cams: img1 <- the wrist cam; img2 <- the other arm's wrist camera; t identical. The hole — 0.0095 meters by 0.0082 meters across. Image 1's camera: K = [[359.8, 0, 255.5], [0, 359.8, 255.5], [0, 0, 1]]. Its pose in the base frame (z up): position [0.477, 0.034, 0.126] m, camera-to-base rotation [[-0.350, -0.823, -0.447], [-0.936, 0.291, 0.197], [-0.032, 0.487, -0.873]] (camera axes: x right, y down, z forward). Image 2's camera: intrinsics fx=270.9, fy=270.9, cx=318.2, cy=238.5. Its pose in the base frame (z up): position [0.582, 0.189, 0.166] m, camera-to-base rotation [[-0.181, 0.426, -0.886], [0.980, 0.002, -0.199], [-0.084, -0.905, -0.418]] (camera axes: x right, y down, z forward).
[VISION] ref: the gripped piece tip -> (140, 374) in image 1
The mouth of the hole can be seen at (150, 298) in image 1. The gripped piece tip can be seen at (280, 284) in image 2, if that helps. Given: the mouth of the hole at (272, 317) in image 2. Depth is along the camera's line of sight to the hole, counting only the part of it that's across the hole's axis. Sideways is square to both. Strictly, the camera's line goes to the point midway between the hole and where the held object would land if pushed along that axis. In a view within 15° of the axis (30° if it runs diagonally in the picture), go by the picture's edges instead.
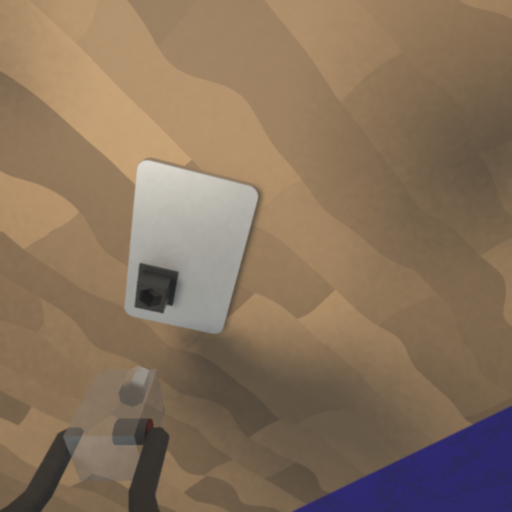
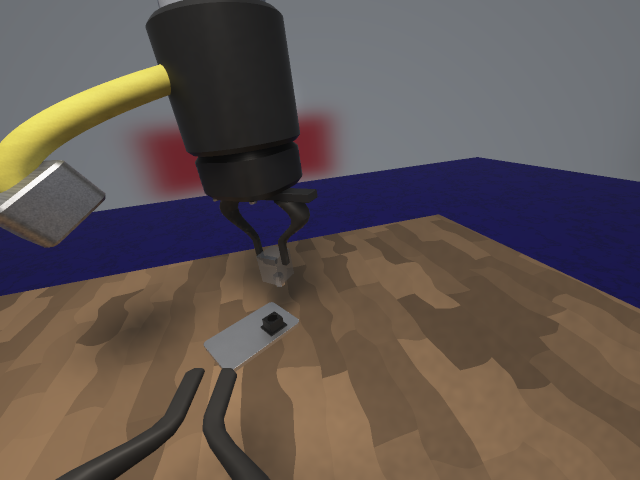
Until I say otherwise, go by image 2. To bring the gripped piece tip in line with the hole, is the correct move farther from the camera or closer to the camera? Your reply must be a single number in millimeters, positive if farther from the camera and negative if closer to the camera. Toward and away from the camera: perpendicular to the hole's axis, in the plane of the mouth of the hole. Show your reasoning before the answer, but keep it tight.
Image 2: tip at (280, 284), hole at (272, 317)
Image 1: tip at (140, 374), hole at (150, 298)
Let g be the gap along the axis, d the offset away from image 2's camera, and s the offset to the right in image 2
s ≈ 11.6 mm
In image 2 it looks 25.0 mm out along the axis: 0.78 g + 0.63 d - 0.02 s = 25.0
In image 1 it looks 8.4 mm across the axis (right is positive): 0.96 d - 0.28 s = 8.4
Solving: g = 22.5 mm, d = 12.1 mm
Final answer: -12.1
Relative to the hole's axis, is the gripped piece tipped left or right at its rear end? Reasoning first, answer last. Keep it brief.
Tip at (280, 284)
30 mm back along its center line: (273, 254)
If it were straight, that would be at (274, 253)
The difference has a component of 1.8 px left
At about 1.25 px/mm, that's 1.8 / 1.25 = 1.4 mm
Its rear end leans asin(1.4 / 30) = 3° that way, so its tip points right
Final answer: left
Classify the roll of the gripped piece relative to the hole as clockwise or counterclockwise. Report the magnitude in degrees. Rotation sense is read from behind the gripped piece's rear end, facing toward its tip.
15° counterclockwise
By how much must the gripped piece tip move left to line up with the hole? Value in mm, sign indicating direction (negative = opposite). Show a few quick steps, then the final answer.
Tip at (280, 284), hole at (272, 317)
Gap along the axis ≈ 22.7 mm
Pushed straight in, it lands at (283, 305)
Its miss has a component of 13.6 px right
Scale that way ≈ 1.18 px/mm
Offset = 13.6 / 1.18 = 11.5 mm
Final answer: 11.5
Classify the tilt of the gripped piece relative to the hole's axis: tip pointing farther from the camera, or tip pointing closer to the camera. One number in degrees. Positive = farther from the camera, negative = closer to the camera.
1
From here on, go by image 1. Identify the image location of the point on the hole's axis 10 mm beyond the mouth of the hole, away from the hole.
(142, 314)
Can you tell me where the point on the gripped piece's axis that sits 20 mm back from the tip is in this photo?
(120, 422)
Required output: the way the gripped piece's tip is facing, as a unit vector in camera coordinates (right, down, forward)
[0.01, -0.45, 0.89]
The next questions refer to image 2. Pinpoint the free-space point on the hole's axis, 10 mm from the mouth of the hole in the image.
(270, 308)
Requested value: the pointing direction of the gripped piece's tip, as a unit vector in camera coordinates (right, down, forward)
[0.13, 0.89, 0.44]
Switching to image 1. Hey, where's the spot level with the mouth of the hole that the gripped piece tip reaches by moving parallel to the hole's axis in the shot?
(157, 331)
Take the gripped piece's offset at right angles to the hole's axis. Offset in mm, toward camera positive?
-14.8 mm
